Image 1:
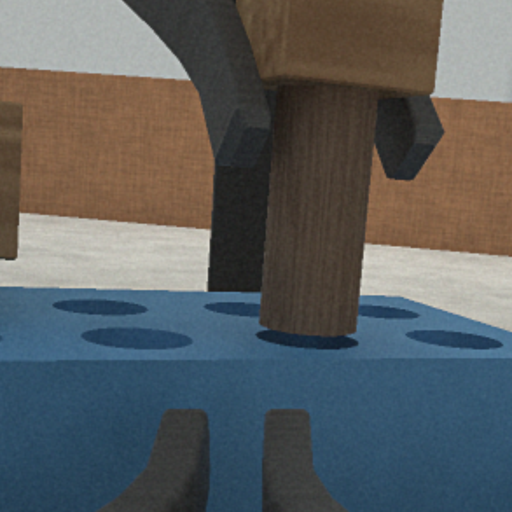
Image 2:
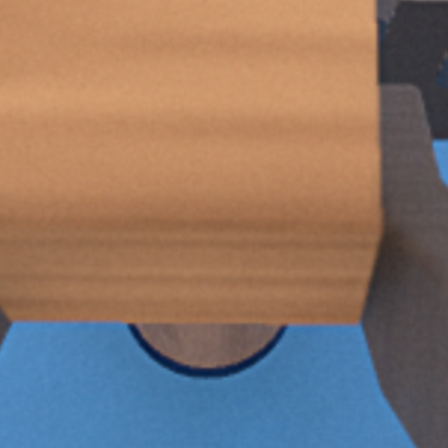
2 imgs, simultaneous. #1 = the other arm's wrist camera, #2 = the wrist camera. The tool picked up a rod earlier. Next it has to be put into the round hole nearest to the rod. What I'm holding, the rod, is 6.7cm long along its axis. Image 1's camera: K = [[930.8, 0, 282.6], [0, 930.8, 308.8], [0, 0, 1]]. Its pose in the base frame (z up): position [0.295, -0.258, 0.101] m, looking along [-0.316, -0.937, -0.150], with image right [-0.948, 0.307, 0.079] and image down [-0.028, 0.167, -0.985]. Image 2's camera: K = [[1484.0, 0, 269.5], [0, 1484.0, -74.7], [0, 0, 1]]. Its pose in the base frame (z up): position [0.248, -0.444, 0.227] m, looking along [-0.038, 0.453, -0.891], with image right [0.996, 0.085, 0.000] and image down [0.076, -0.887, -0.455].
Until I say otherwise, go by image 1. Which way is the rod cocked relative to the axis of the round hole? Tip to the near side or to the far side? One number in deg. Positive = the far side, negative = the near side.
0
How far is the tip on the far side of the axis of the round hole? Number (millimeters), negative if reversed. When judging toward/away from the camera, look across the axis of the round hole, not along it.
0
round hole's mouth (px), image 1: [307, 338]
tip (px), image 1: [307, 326]
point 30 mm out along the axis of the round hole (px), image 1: [321, 166]
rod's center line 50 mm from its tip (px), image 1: [332, 32]
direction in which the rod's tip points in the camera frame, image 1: [-0.08, 0.99, 0.15]
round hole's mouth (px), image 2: [208, 289]
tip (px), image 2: [209, 282]
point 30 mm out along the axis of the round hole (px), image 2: [195, 206]
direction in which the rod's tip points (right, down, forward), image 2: [0.00, 0.46, 0.89]
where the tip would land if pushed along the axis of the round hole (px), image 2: [210, 287]
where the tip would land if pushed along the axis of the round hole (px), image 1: [306, 338]
